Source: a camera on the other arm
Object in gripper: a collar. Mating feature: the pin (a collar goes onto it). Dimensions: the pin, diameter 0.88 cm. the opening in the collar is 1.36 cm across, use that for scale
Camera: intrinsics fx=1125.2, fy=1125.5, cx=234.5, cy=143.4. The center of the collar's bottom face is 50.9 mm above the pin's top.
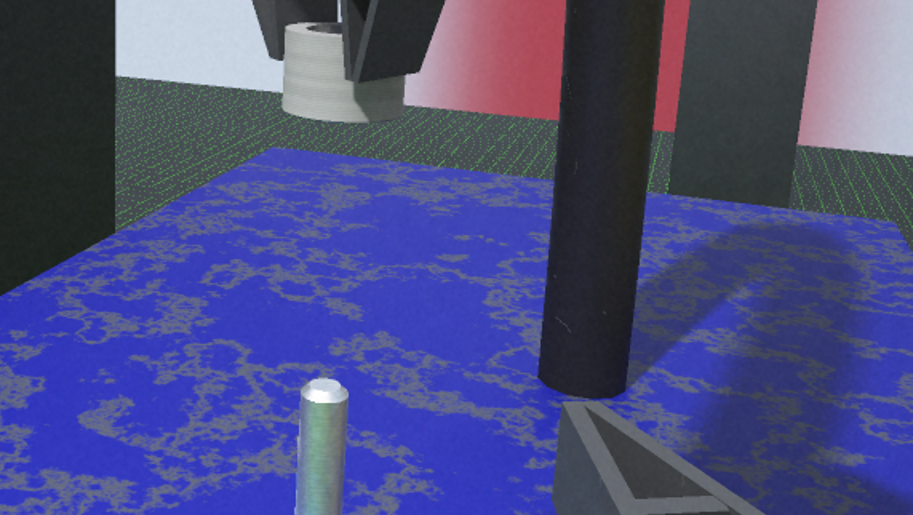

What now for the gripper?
It's lined up and straight, so guide it straight on.
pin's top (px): (325, 384)
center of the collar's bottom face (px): (342, 111)
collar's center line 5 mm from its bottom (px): (343, 82)
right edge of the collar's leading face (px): (402, 114)
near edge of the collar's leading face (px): (341, 123)
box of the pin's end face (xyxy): [309, 378, 340, 391]
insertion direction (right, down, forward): [-0.03, 0.97, 0.22]
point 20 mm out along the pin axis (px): (330, 280)
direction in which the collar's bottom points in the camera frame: [-0.03, 0.97, 0.22]
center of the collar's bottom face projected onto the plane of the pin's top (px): (328, 388)
